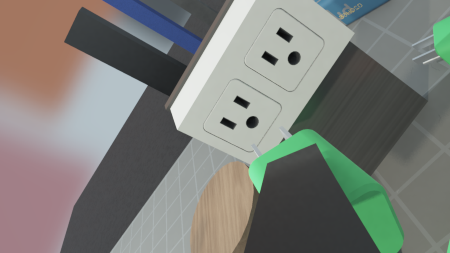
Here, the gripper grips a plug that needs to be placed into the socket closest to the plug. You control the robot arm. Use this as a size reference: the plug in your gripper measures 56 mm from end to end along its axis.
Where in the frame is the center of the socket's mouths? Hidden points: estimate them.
[243, 117]
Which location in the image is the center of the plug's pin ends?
[275, 151]
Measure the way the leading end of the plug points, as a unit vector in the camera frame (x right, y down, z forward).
[-0.21, -0.35, 0.91]
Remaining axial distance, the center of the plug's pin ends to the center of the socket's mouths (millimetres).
42.3 mm
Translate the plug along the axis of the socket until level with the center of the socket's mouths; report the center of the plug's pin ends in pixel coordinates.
[243, 113]
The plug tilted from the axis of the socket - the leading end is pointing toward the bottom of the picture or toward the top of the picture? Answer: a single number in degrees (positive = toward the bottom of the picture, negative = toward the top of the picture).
2
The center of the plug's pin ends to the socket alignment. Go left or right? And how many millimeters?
0.3 mm left
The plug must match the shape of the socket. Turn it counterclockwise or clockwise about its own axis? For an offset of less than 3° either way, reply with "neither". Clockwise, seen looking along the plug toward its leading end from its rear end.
Counterclockwise
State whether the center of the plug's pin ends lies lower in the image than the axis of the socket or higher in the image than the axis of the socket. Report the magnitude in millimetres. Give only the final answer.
1.8 mm higher
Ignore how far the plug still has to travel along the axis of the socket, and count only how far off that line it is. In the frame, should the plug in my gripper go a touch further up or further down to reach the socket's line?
down
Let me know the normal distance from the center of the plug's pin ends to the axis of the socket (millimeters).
1.8
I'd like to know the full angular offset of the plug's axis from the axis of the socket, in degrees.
3
